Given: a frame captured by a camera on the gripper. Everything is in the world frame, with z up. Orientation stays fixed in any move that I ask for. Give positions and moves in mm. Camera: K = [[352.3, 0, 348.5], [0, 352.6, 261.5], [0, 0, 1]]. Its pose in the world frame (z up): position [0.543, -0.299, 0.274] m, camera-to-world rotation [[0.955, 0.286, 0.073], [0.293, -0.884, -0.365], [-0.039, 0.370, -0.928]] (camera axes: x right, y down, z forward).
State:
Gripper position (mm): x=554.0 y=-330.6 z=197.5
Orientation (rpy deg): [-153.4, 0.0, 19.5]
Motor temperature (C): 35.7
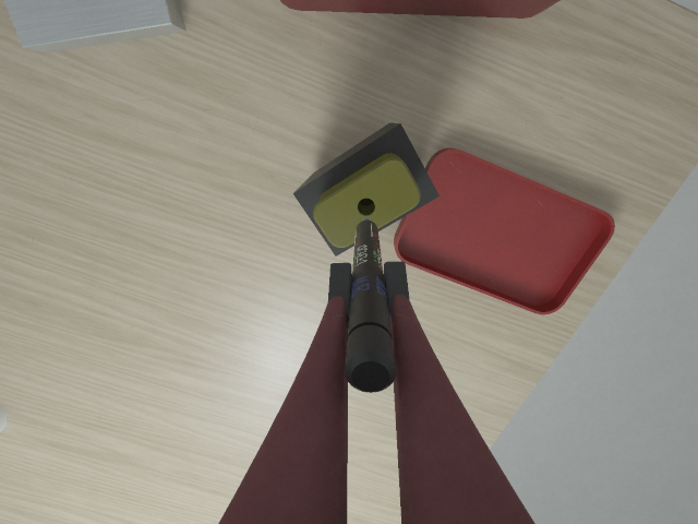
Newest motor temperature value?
35.7 C
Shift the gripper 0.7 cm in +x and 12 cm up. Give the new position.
x=561.0 y=-330.6 z=317.5
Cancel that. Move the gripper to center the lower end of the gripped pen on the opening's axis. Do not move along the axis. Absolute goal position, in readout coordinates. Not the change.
x=555.3 y=-333.8 z=197.5
